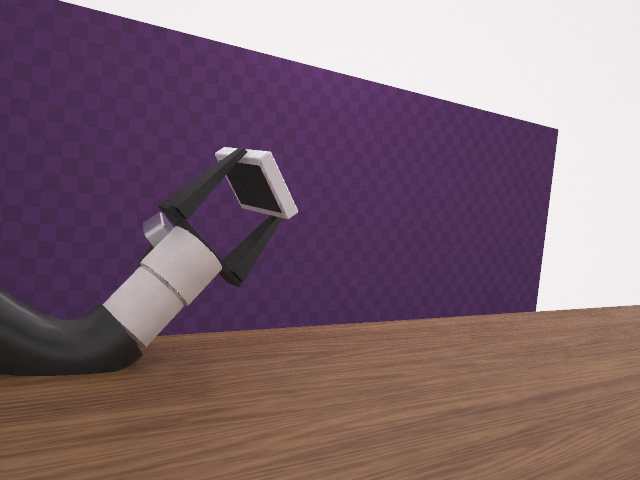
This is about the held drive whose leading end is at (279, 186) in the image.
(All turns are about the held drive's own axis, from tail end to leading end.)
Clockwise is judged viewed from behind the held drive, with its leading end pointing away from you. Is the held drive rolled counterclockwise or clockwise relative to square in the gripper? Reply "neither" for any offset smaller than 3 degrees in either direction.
Counterclockwise

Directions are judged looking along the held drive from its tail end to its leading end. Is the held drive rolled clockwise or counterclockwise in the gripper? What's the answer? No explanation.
Counterclockwise
